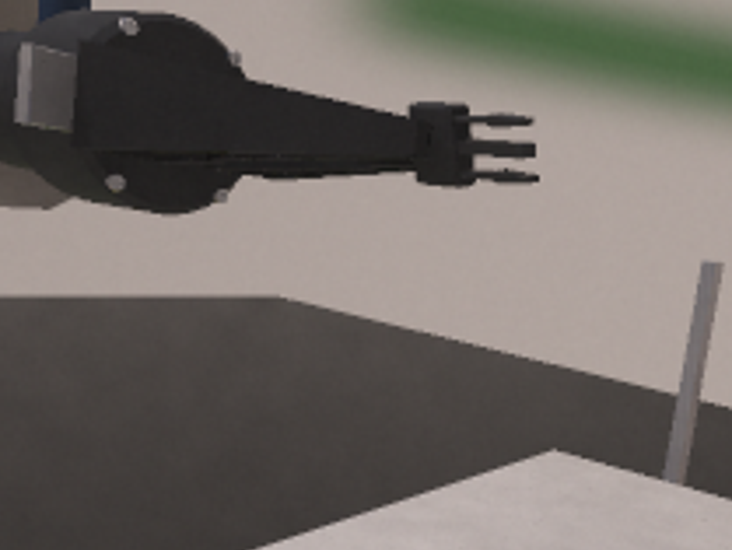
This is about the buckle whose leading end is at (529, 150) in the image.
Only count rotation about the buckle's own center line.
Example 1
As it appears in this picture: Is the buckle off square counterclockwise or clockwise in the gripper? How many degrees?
counterclockwise, 16 deg
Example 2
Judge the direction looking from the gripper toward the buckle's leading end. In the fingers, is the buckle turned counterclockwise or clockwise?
clockwise
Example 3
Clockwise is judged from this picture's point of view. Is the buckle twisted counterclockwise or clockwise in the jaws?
counterclockwise
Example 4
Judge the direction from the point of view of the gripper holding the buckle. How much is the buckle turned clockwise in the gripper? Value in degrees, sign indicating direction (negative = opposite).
16
